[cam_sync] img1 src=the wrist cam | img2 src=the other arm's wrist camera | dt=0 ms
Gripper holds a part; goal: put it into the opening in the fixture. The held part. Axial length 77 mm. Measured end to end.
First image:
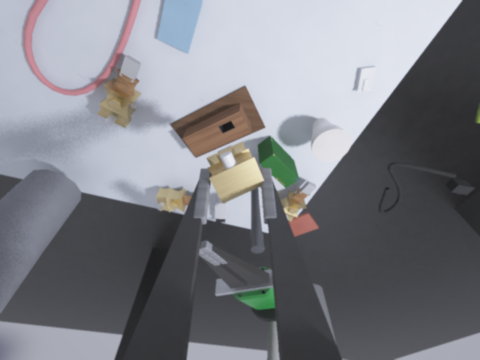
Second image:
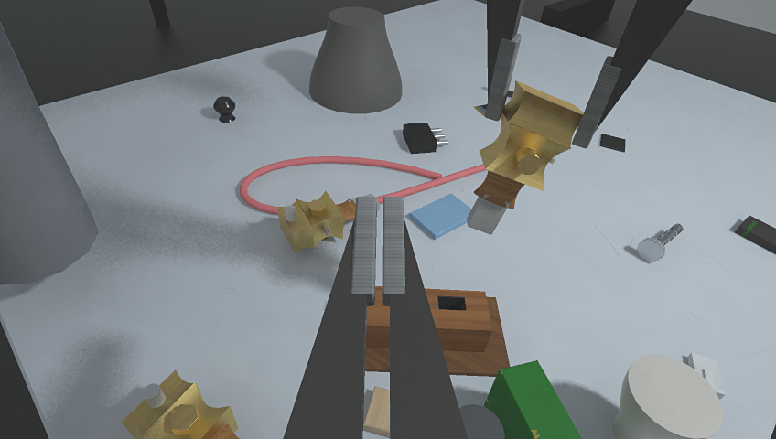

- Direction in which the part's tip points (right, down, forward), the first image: [-0.16, -0.38, 0.91]
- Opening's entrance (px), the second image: (451, 303)
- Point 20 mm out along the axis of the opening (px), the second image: (456, 282)
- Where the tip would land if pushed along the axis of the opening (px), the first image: (229, 121)

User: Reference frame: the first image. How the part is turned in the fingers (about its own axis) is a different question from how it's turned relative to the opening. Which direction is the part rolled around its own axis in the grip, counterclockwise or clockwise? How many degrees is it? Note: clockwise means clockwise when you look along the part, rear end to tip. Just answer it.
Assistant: Counterclockwise, 23.0°
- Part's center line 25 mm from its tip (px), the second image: (499, 189)
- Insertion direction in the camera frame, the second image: [-0.06, 0.74, 0.67]
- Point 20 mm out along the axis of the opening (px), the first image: (225, 135)
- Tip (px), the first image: (225, 151)

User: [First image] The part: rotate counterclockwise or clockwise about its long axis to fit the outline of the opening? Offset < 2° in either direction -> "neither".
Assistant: Counterclockwise

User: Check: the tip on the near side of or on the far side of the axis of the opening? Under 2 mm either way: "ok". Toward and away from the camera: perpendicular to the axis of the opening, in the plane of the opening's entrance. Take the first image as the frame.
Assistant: Near side

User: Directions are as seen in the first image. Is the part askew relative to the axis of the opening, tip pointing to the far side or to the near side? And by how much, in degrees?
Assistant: Far side, 19.6°
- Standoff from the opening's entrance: 62 mm

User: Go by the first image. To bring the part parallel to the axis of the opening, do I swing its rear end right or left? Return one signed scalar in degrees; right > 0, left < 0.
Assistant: -7.5
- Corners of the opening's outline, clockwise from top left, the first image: (218, 126), (230, 121), (234, 127), (222, 133)
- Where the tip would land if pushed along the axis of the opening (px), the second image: (460, 297)
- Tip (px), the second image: (478, 227)
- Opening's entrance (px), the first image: (226, 127)
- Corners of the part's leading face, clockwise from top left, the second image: (466, 220), (489, 228), (490, 234), (467, 226)

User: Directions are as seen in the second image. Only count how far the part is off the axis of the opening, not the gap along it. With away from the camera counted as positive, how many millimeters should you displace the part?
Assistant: -6 mm

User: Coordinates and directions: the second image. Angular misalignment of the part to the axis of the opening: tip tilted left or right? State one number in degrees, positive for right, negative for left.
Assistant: -13.1

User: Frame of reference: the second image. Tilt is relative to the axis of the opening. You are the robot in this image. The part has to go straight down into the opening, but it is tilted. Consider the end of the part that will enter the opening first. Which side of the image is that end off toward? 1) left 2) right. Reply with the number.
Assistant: 1
